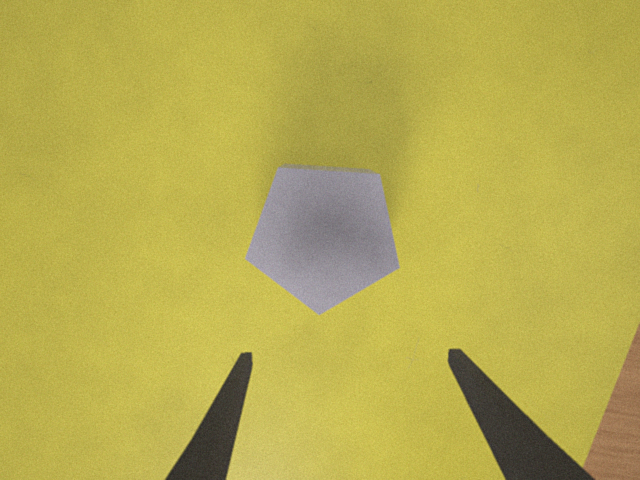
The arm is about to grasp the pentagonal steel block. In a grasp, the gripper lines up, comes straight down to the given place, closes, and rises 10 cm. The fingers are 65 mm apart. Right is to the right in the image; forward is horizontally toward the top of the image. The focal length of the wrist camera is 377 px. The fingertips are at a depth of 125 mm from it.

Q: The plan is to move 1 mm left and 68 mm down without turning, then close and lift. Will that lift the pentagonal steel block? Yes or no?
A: No

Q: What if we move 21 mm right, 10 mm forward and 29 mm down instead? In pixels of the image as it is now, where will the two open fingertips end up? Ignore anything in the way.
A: (314, 296) and (476, 293)

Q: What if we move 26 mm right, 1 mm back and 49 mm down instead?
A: (327, 301) and (468, 299)

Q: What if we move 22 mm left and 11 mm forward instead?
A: (182, 328) and (382, 325)

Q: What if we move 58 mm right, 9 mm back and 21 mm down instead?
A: (409, 348) and (574, 345)

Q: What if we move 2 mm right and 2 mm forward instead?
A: (258, 354) and (454, 350)

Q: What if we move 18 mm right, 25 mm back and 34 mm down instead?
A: (309, 367) and (458, 364)

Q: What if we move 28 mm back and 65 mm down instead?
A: (275, 337) and (401, 335)
